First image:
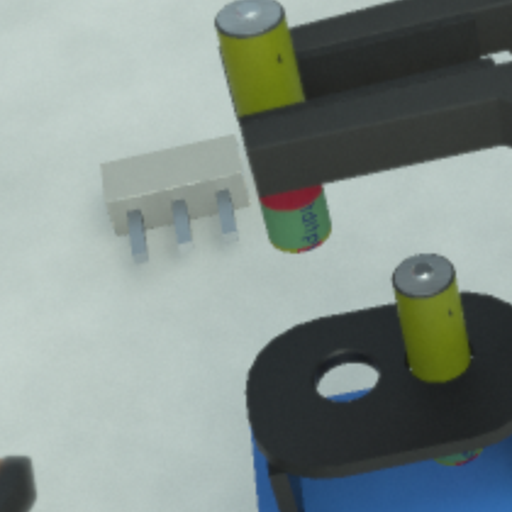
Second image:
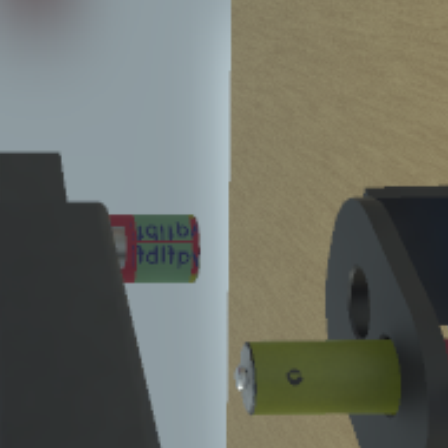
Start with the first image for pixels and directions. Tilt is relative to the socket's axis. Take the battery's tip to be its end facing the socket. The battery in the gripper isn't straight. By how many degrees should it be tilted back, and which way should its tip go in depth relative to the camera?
2°, tip away from the camera
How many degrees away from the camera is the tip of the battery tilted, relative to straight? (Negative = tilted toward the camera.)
-2°
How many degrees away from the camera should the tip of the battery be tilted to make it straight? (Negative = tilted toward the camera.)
2°
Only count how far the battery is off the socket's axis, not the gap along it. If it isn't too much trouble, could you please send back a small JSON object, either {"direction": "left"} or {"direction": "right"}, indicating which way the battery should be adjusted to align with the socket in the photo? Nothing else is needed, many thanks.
{"direction": "right"}
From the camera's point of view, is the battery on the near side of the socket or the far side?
The far side.
